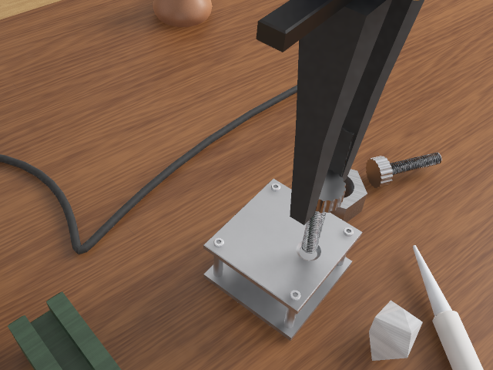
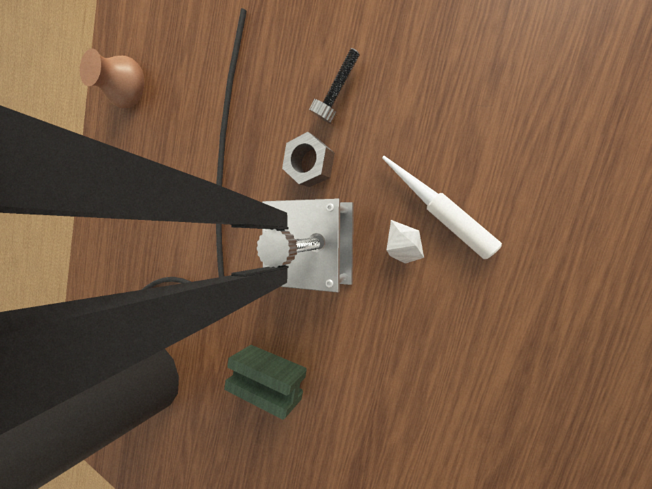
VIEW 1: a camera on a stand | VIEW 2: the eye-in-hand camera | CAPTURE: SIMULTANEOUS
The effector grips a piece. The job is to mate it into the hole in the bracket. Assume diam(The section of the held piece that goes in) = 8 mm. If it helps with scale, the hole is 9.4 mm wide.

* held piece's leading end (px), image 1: (309, 247)
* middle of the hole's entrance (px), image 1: (308, 250)
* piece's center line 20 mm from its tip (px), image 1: (315, 222)
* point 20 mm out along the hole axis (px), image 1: (314, 226)
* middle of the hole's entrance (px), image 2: (316, 242)
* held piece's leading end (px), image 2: (314, 243)
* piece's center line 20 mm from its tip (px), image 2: (299, 245)
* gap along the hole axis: 3 mm
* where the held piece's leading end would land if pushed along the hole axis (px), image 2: (316, 243)
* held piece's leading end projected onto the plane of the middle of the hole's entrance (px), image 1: (308, 251)
